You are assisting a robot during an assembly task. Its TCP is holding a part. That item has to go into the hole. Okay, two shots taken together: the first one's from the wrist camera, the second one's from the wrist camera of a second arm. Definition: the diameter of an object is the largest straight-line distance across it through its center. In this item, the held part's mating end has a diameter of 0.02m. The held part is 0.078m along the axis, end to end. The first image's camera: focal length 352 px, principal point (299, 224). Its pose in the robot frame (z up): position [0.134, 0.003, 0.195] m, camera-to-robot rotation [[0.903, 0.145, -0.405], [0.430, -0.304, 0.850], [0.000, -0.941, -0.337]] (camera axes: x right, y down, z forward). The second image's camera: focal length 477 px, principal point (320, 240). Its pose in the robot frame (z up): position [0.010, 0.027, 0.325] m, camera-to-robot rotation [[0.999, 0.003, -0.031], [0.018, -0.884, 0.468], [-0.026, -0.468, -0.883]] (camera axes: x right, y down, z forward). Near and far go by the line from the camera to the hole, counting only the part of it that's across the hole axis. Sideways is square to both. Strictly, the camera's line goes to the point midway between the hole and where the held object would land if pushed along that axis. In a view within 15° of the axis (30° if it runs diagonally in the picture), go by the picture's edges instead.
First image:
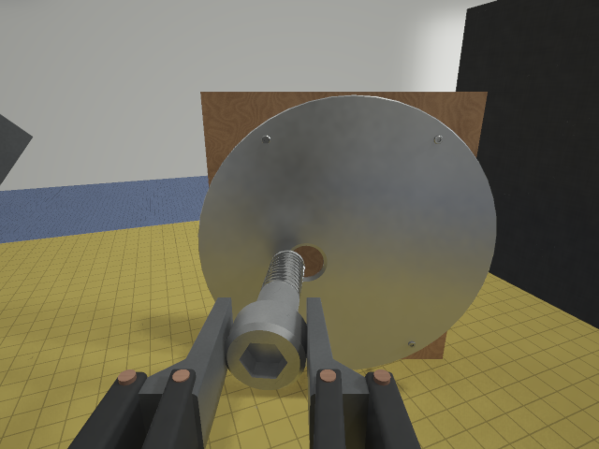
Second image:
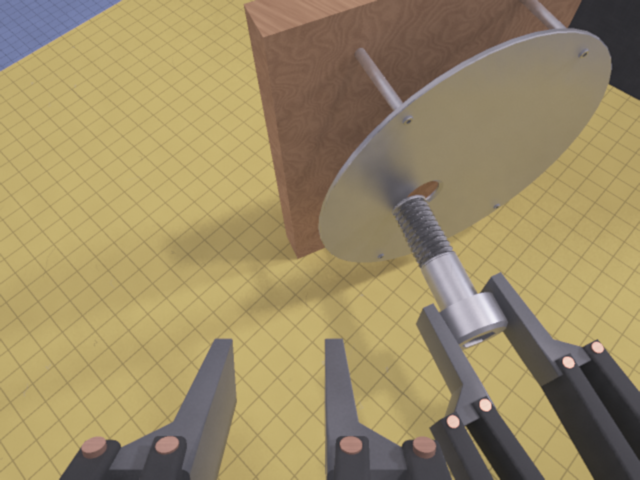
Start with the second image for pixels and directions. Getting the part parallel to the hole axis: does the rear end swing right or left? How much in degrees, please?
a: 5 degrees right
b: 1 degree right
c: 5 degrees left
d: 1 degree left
a
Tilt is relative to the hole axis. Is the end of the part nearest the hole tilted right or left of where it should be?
right
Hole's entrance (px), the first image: (306, 262)
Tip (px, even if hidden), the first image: (287, 264)
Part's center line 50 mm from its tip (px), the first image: (274, 316)
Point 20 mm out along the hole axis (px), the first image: (306, 279)
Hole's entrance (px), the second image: (423, 195)
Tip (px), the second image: (408, 205)
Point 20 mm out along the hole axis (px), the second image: (442, 224)
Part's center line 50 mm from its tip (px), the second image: (451, 286)
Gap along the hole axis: 2.2 mm
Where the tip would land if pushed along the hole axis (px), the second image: (406, 202)
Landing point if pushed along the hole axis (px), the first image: (288, 263)
